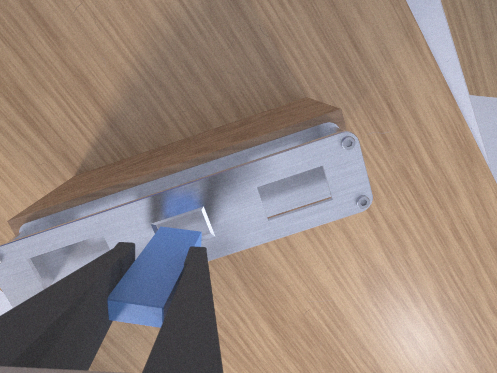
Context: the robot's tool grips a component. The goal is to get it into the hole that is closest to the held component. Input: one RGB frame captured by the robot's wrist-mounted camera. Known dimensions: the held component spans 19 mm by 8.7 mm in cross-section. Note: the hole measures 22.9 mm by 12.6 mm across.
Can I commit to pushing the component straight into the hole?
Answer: No. Tilt the component's tail end 8 degrees to the right and 7 degrees toward the viewer, pivoting on its tip. Roll it 23 degrees anticlockwise, as seen from its tail end. Then slide it straight in.
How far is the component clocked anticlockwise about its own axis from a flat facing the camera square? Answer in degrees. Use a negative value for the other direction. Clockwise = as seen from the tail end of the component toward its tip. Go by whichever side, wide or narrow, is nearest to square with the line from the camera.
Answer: +26
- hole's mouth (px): (183, 230)
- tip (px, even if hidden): (181, 237)
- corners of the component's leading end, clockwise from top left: (161, 226), (200, 231), (200, 247), (161, 242)
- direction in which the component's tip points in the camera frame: [0.12, -0.35, 0.93]
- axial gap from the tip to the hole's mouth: 7.3 mm
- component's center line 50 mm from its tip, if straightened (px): (162, 300)
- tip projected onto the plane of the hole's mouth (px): (183, 230)
